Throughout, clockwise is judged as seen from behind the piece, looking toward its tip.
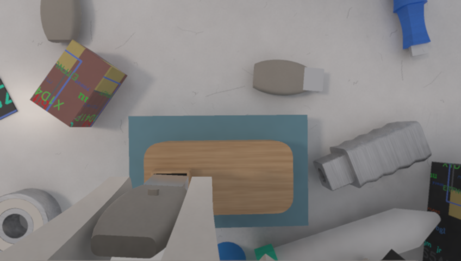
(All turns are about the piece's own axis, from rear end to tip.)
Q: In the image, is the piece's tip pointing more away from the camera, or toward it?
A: away
